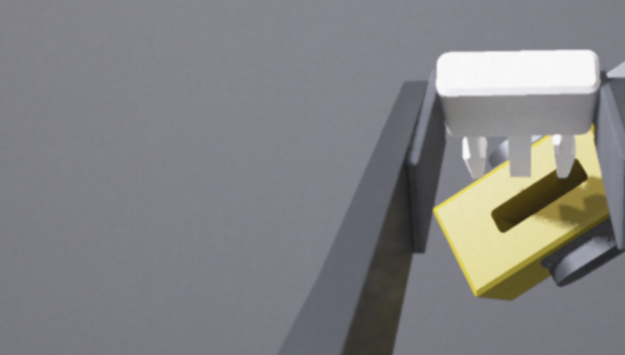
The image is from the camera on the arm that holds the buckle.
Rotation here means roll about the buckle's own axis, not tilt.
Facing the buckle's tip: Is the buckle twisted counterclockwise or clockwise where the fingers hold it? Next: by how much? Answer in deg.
0°
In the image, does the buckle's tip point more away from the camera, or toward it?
away
